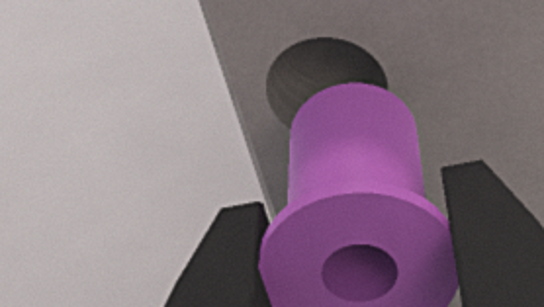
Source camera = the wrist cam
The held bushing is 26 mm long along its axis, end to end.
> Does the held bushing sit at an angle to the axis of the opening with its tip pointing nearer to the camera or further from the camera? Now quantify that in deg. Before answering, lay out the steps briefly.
If it were straight, the held bushing would be seen about 36° from end-on
It's seen about 34° from end-on
Its rear end leans 36 - 34 = 2° nearer to the camera, so its tip points further from the camera
Answer: further, 2 deg
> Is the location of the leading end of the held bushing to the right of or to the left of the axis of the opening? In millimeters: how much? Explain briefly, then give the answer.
Tip at [353, 137], opening at [326, 90]
Gap along the axis ≈ 8.5 mm
Pushed straight in, it lands at [356, 99]
Its miss has a component of 30.6 px to the right
Scale that way ≈ 7.63 px/mm
Offset = 30.6 / 7.63 = 4.0 mm
Answer: right, 4.0 mm
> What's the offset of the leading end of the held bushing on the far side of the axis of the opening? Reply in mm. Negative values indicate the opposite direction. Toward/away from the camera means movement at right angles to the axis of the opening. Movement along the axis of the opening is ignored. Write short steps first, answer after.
Tip at [353, 137], opening at [326, 90]
Gap along the axis ≈ 8.5 mm
Pushed straight in, it lands at [356, 99]
Its miss has a component of 5.9 px further from the camera
Scale that way ≈ 6.38 px/mm
Offset = 5.9 / 6.38 = 0.9 mm
Answer: 0.9
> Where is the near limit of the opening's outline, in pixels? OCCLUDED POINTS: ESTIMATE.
[331, 37]
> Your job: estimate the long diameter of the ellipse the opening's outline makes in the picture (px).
123 px
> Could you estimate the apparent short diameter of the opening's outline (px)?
103 px
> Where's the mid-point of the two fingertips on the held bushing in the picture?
[359, 217]
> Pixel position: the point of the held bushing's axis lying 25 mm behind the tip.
[359, 268]
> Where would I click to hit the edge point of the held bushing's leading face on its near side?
[359, 83]
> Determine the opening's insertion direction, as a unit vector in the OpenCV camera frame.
[0.09, -0.61, 0.79]
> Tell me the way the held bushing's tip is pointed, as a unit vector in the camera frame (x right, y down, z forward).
[0.02, -0.59, 0.81]
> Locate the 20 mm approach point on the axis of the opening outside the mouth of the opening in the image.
[314, 184]
